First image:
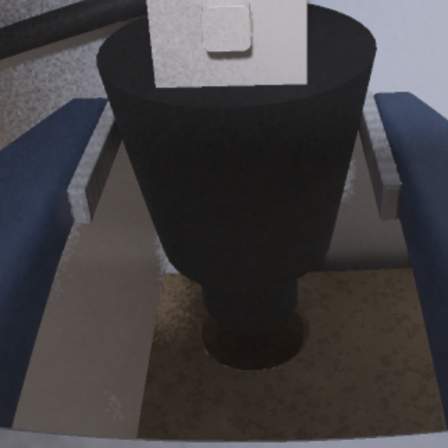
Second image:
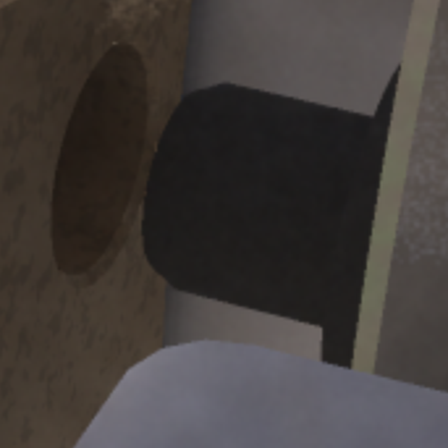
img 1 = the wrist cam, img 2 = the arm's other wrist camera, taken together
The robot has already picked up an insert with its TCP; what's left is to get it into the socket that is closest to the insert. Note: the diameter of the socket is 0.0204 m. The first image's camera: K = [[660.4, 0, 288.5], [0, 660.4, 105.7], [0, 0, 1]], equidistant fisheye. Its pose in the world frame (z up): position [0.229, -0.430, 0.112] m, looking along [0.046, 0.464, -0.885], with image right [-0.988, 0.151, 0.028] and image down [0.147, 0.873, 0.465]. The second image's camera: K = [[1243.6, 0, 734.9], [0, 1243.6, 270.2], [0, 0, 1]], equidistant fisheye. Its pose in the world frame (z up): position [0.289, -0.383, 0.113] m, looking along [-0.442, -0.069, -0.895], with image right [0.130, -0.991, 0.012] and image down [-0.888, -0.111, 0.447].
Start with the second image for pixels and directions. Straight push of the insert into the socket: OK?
Yes. It's lined up and straight, so push it straight in.
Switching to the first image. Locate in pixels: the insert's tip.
[251, 305]
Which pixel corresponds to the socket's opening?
[252, 328]
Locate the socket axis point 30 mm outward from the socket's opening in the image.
[246, 207]
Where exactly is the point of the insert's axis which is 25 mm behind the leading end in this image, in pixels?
[244, 199]
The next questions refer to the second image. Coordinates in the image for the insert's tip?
[178, 180]
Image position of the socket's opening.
[109, 162]
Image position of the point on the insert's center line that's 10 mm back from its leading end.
[287, 207]
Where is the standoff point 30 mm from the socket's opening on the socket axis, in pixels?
[438, 245]
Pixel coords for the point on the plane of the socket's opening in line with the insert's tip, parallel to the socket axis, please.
[108, 162]
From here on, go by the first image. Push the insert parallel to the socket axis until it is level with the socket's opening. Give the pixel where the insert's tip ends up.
[252, 328]
